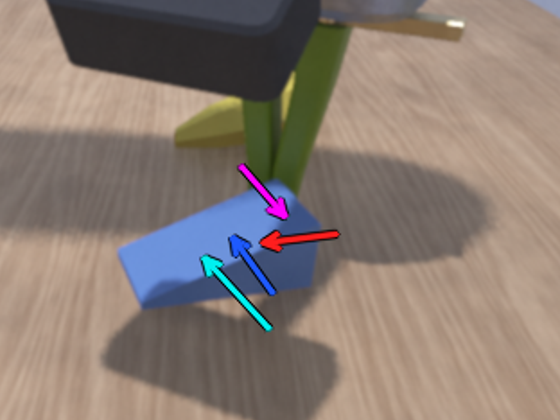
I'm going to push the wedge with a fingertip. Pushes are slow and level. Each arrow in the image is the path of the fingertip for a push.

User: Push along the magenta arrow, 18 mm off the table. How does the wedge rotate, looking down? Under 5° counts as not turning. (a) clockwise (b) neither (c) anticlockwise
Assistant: a
